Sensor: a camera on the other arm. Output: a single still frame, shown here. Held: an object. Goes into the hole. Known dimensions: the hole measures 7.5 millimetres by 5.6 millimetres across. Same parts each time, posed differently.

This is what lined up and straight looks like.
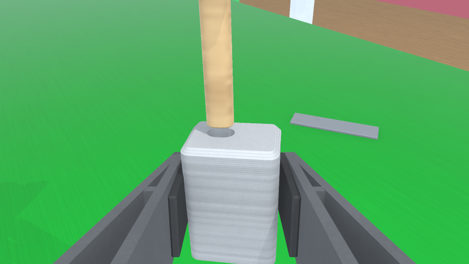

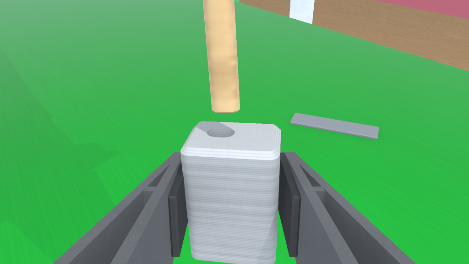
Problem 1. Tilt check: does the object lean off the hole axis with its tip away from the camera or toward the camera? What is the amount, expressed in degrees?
toward, 6°

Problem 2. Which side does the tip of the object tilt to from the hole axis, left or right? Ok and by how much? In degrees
right, 2°

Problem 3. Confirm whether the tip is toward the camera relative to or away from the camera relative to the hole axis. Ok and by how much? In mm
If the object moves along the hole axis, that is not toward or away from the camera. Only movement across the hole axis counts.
toward, 1.1 mm

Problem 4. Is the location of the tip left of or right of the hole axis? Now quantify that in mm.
right, 1.6 mm

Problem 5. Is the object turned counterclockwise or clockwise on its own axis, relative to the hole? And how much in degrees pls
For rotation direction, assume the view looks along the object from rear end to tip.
clockwise, 3°
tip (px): (226, 110)
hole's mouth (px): (220, 132)

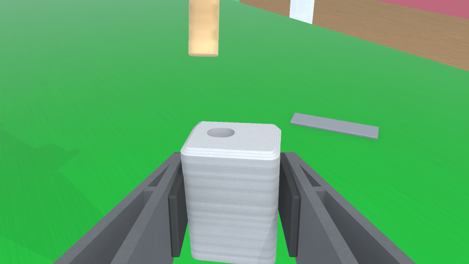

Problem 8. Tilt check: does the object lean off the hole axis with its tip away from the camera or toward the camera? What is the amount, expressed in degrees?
toward, 18°

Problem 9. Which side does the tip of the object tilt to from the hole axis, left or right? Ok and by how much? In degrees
left, 4°

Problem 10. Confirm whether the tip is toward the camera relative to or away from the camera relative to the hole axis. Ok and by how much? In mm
away, 1.0 mm

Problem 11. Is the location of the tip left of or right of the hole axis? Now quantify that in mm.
left, 3.4 mm

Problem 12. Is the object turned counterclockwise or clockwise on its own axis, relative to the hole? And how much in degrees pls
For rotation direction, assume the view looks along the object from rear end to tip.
0°
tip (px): (203, 56)
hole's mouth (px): (220, 132)

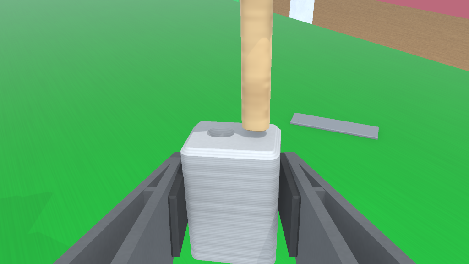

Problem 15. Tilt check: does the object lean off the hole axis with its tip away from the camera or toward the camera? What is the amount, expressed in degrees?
0°

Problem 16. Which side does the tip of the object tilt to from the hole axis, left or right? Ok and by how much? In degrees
0°

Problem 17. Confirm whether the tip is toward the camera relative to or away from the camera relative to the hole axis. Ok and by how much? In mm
toward, 1.4 mm

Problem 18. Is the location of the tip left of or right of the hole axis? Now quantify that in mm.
right, 9.2 mm

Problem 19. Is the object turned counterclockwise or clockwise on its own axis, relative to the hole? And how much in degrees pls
clockwise, 4°
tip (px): (255, 127)
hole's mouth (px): (220, 132)

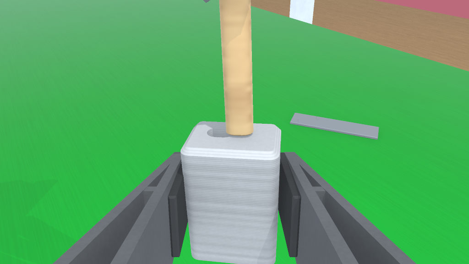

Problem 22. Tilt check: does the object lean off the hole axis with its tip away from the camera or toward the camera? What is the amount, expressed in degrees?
toward, 4°

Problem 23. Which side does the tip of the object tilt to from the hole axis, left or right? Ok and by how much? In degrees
right, 1°

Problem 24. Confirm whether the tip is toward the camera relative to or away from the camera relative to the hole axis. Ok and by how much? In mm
toward, 1.0 mm

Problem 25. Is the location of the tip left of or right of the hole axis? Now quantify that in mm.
right, 5.0 mm

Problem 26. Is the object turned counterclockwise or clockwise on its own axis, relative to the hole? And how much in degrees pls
0°
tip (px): (239, 132)
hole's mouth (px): (220, 132)

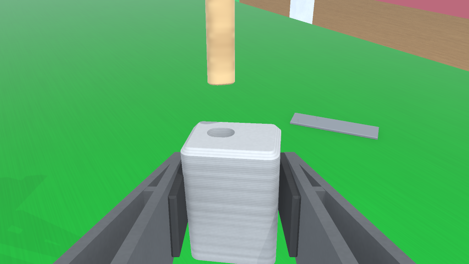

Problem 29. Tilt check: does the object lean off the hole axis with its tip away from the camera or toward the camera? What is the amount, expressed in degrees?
toward, 7°

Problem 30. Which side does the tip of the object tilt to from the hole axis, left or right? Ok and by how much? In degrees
left, 2°

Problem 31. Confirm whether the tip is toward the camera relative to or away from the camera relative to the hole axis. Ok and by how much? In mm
away, 4.7 mm

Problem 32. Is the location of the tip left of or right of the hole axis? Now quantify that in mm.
right, 0.7 mm

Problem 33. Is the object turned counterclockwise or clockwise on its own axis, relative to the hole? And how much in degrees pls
counterclockwise, 28°
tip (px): (221, 83)
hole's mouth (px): (220, 132)

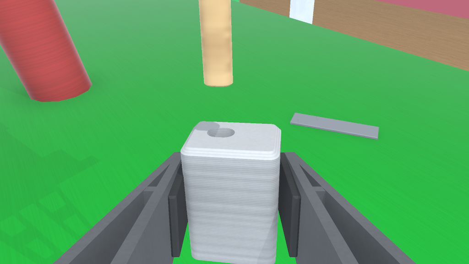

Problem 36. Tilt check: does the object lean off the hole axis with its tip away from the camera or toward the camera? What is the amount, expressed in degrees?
0°

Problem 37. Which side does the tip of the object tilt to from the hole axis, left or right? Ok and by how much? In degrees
0°

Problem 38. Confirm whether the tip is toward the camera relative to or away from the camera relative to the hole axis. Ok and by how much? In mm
0.0 mm

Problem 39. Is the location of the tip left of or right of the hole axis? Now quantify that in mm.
0.0 mm

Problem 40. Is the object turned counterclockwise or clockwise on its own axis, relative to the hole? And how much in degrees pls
0°
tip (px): (218, 83)
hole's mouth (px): (220, 132)

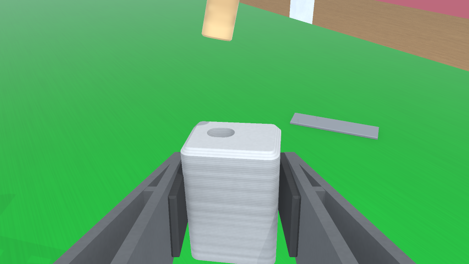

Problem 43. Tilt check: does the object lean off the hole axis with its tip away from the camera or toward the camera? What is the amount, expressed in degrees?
toward, 7°

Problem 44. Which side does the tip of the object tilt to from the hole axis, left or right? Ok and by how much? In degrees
left, 13°

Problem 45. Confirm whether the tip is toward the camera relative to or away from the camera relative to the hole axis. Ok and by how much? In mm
0.0 mm

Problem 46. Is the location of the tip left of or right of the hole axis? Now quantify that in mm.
0.0 mm

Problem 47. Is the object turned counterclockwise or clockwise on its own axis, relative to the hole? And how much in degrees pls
counterclockwise, 23°
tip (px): (216, 38)
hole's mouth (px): (220, 132)
